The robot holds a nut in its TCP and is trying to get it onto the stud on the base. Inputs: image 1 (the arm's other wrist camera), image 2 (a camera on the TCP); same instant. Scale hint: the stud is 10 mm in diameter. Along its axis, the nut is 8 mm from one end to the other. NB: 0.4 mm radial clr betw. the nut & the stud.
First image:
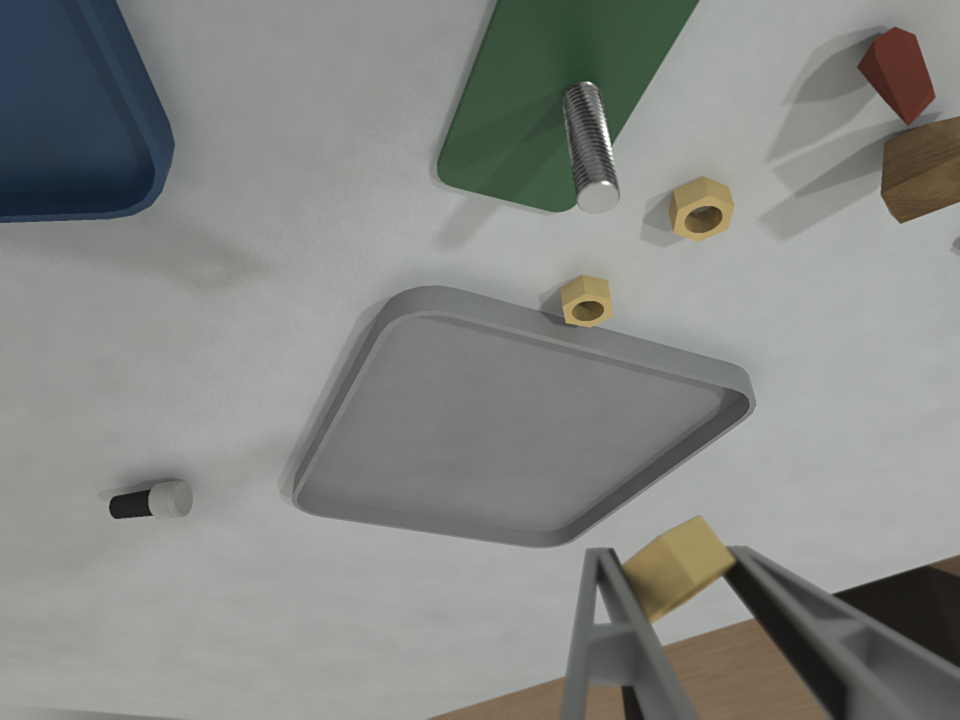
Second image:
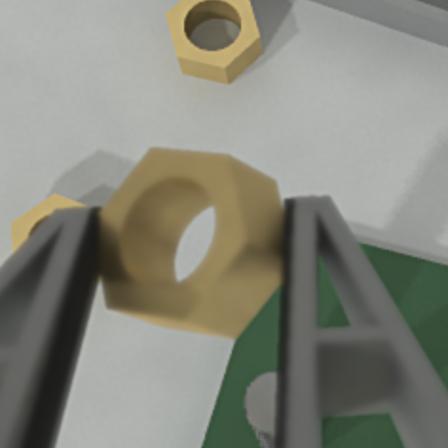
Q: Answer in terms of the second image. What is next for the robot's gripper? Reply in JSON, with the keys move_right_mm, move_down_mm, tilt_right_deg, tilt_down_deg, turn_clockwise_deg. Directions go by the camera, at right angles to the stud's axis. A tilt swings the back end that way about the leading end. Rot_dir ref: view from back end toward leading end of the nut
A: {"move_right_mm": 0.2, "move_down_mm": 0.3, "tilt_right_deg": 29, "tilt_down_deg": 0, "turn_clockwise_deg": 0}

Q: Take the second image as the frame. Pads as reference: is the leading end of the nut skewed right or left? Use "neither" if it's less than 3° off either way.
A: Right
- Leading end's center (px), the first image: (656, 548)
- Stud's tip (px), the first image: (598, 199)
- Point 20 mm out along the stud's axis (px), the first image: (609, 265)
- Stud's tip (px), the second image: (275, 400)
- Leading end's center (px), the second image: (220, 254)
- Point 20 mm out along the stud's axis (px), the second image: (266, 375)
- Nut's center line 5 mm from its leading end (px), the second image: (189, 241)
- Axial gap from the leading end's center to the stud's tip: 81.1 mm
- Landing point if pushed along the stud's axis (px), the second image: (273, 399)
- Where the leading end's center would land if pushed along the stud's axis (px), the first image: (599, 199)
